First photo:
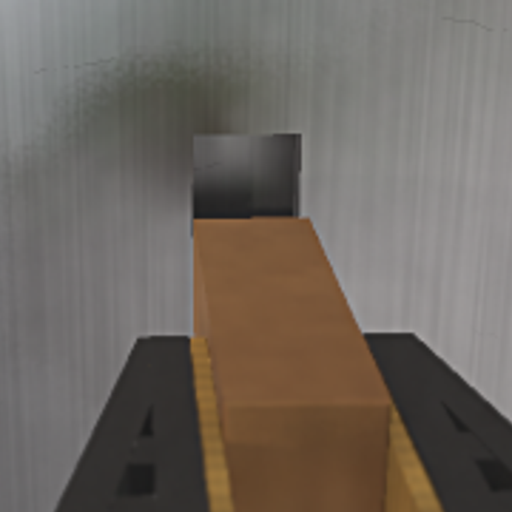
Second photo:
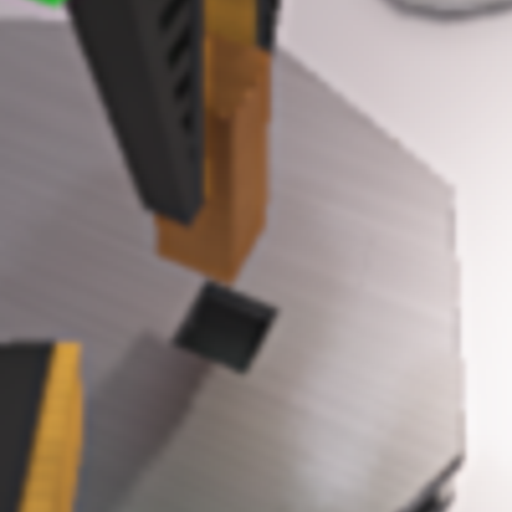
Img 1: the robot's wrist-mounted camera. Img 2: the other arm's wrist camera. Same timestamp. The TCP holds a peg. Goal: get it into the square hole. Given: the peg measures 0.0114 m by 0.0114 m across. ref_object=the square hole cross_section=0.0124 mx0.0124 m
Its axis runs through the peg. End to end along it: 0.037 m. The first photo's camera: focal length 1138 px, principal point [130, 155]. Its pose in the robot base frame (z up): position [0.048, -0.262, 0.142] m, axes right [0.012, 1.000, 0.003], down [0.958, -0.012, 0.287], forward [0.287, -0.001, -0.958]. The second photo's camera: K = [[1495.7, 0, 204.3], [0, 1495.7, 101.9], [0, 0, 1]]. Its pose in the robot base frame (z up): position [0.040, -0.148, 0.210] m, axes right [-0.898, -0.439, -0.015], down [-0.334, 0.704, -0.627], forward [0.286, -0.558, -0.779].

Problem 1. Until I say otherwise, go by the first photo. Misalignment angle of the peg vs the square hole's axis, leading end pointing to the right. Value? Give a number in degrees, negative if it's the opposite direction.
0
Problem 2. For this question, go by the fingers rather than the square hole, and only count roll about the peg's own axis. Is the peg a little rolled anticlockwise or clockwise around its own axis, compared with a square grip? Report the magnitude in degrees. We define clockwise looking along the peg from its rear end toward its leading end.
0°
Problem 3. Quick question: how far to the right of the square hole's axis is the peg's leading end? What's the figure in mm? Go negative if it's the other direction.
-2
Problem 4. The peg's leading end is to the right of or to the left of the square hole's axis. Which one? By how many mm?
left, 2 mm
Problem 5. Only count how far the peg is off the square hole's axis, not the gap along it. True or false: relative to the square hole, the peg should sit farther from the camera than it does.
False
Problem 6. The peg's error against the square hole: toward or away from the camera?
Away
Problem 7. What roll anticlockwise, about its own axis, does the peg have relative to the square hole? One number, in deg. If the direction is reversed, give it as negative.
0
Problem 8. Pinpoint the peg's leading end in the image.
[250, 271]
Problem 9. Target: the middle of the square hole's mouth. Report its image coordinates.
[246, 186]
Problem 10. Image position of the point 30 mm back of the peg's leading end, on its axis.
[291, 425]
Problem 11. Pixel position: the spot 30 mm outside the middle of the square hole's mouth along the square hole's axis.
[280, 291]
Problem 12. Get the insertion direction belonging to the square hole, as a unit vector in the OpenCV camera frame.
[0.00, -0.29, 0.96]
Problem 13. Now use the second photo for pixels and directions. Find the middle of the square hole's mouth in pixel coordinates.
[225, 326]
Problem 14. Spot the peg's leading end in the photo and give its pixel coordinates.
[212, 240]
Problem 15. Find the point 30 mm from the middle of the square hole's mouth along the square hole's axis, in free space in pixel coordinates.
[224, 210]
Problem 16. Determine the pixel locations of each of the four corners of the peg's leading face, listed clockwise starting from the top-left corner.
[193, 196], [266, 224], [231, 287], [157, 257]
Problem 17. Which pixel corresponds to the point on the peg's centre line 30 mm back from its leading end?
[209, 105]
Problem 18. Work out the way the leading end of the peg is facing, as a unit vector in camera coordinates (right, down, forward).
[0.01, 0.63, 0.78]
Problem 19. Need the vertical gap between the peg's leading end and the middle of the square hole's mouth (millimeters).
19 mm
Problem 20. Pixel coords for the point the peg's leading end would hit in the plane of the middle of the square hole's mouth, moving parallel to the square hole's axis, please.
[213, 311]
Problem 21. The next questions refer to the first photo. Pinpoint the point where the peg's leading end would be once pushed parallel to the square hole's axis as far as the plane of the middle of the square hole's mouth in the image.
[233, 208]
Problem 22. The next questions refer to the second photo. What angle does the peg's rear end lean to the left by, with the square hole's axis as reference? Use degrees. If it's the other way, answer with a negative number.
0
